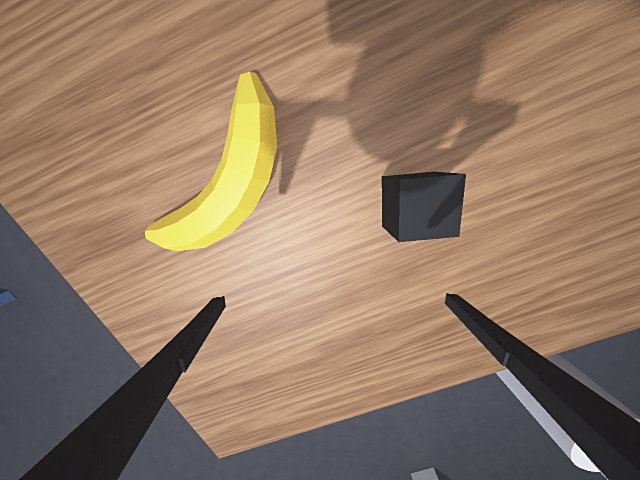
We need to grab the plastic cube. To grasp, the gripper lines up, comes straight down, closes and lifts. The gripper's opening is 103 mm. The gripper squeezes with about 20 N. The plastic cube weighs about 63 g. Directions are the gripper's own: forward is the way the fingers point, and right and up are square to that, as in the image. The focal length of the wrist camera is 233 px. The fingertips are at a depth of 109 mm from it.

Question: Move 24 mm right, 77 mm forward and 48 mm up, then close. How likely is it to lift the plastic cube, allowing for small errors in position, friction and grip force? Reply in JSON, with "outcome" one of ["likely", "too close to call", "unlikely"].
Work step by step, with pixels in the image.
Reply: Open fingertips: [290, 181] and [432, 181]
Their height above the table: 17 mm
Way in: a finger hits the plastic cube at [452, 179].
Answer: {"outcome": "unlikely"}

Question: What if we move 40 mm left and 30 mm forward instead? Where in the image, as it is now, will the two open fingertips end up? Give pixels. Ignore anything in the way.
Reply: [174, 272] and [350, 270]

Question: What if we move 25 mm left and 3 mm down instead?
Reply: [172, 308] and [392, 305]

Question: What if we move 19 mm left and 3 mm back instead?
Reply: [178, 306] and [407, 302]

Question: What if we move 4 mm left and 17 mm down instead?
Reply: [221, 332] and [430, 328]

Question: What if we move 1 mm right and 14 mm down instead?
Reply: [231, 325] and [442, 322]

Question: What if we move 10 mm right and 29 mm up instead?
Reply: [240, 241] and [479, 239]

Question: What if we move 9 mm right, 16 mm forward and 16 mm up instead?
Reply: [250, 255] and [450, 253]
